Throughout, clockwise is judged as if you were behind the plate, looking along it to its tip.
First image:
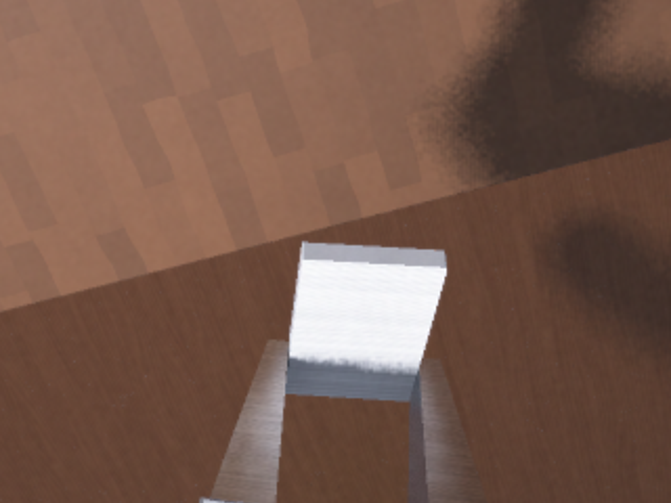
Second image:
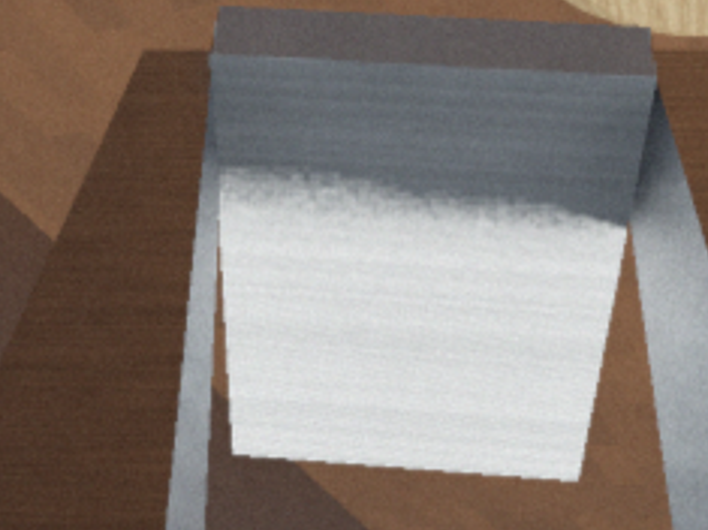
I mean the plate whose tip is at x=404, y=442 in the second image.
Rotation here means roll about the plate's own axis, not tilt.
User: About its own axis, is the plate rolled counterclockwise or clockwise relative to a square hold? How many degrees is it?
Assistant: 4.2 deg clockwise
